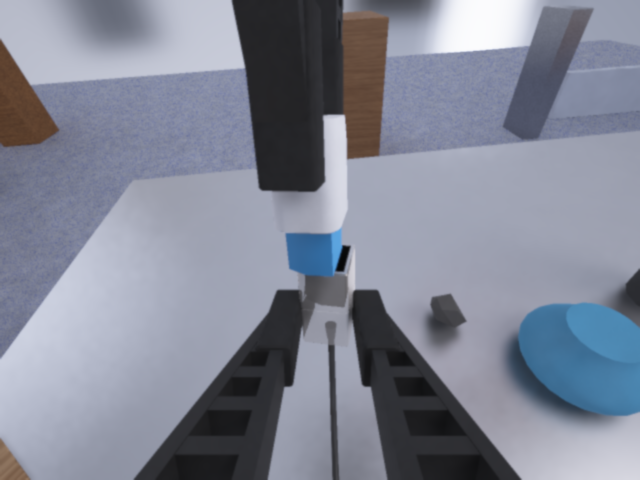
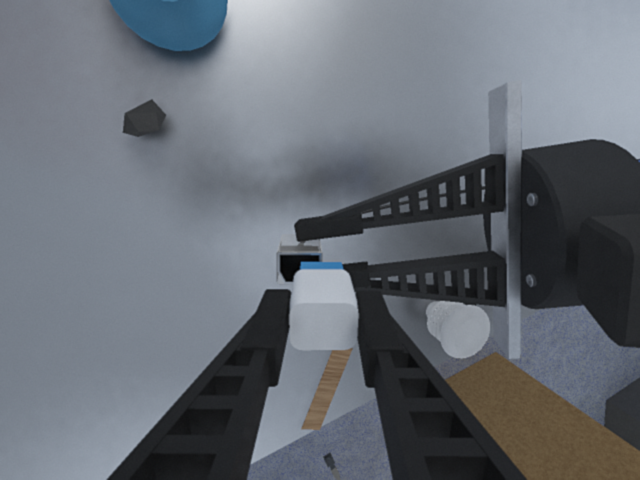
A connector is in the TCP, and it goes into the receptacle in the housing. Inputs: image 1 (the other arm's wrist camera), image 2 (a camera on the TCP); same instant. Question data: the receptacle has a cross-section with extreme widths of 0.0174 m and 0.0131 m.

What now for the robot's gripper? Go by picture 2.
Shift the connector 9.4 mm left and 2.1 mm to the near side. Then guide it straight in.
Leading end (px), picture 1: (316, 260)
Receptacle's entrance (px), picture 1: (328, 256)
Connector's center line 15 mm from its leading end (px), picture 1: (313, 212)
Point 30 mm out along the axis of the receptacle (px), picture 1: (324, 164)
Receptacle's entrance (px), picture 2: (299, 268)
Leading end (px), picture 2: (321, 275)
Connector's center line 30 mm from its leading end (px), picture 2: (323, 311)
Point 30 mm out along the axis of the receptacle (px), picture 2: (297, 301)
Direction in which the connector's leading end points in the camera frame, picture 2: [-0.04, -0.29, 0.96]
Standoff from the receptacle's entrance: 3.9 mm
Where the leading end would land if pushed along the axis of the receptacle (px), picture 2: (320, 272)
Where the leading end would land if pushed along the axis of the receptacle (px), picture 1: (316, 271)
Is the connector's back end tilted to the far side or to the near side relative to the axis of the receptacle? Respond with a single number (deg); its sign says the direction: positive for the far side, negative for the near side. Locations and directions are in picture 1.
1.6
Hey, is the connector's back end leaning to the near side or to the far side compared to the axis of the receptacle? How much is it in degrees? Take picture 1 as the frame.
Far side, 1.6°
